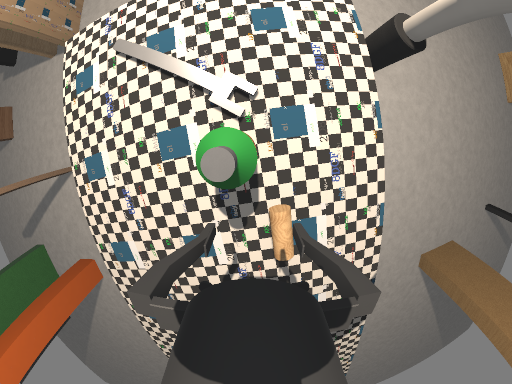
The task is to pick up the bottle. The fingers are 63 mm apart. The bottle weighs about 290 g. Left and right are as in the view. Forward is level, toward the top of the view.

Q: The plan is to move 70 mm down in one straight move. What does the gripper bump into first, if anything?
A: Nothing
